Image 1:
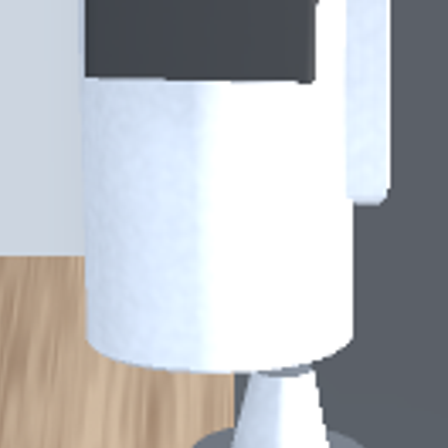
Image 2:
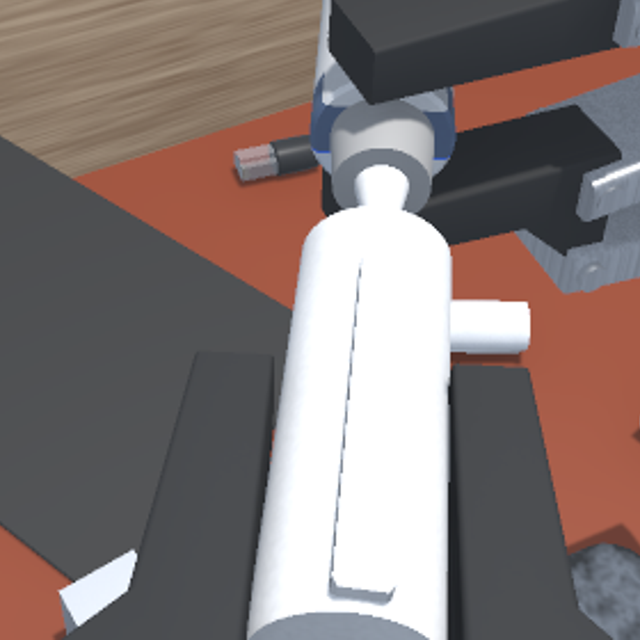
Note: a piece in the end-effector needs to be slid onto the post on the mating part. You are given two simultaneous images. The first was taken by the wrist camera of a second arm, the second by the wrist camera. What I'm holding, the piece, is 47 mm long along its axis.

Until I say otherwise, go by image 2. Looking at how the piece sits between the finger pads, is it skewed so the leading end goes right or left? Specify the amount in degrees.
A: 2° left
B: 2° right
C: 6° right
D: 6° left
B

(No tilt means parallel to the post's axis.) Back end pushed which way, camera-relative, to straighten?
Toward the camera.

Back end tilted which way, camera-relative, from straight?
Away from the camera.

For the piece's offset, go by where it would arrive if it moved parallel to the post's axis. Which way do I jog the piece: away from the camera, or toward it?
toward

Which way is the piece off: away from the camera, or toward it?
away

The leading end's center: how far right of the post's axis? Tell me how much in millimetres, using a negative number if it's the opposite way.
-0.4

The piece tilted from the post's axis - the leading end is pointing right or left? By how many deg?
Right, 2°

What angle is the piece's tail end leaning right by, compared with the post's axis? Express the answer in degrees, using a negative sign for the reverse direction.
-2
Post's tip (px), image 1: [282, 368]
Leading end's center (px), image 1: [219, 337]
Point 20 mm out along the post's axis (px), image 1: [291, 63]
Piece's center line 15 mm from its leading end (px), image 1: [216, 108]
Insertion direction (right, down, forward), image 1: [-0.03, 0.98, 0.20]
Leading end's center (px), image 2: [376, 259]
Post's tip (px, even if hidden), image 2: [380, 221]
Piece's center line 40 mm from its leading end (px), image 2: [349, 590]
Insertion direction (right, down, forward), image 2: [0.00, -0.59, 0.81]
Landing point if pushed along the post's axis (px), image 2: [376, 247]
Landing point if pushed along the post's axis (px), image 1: [219, 365]

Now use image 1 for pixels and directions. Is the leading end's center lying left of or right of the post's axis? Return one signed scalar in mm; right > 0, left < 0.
-4.1
